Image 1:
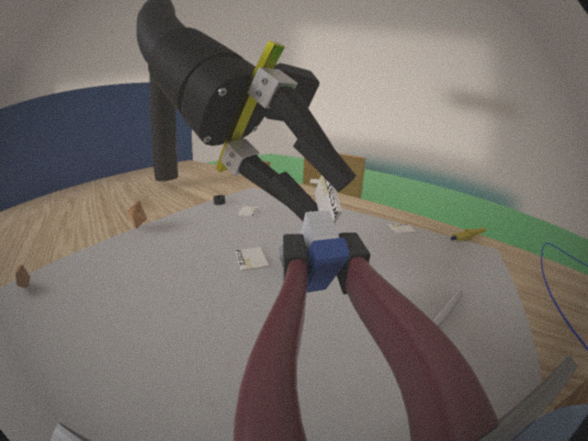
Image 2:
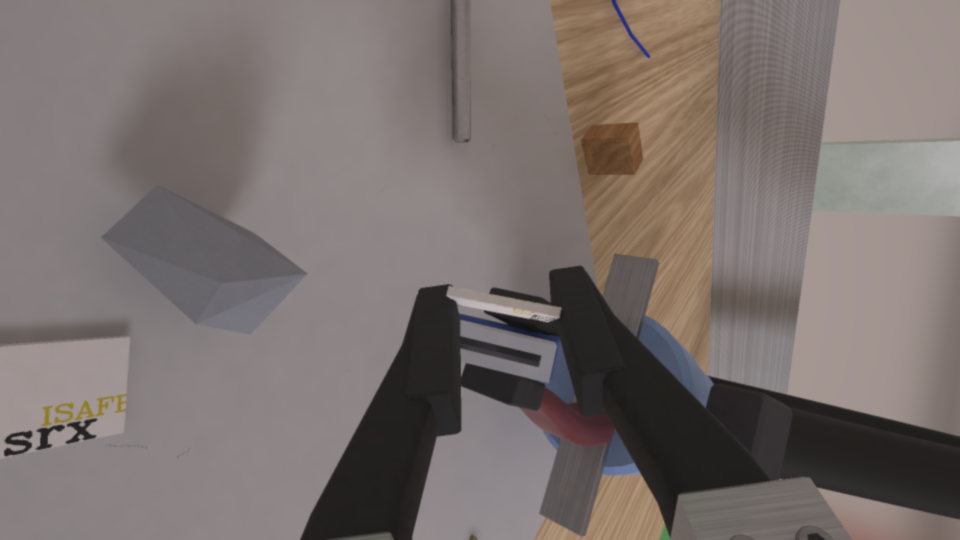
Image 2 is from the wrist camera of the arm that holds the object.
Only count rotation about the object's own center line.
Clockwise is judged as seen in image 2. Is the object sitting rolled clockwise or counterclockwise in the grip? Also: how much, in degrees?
18.9° clockwise
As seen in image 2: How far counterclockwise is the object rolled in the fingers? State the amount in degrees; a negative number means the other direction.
-18.9
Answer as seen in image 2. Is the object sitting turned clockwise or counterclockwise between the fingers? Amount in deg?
18.9° clockwise
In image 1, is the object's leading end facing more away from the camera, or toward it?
toward
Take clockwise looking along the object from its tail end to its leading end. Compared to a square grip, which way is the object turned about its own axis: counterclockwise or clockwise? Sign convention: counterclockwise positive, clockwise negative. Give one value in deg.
-18.9
